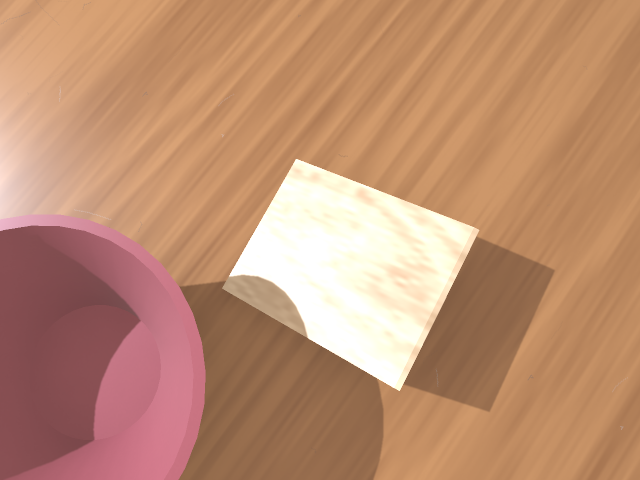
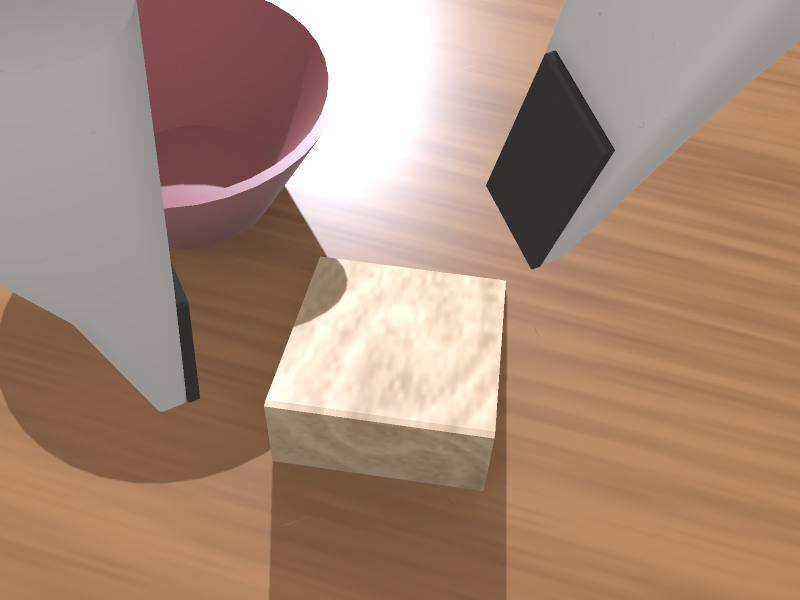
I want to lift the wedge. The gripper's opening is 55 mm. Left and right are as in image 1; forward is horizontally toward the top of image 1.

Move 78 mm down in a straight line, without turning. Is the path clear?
Yes
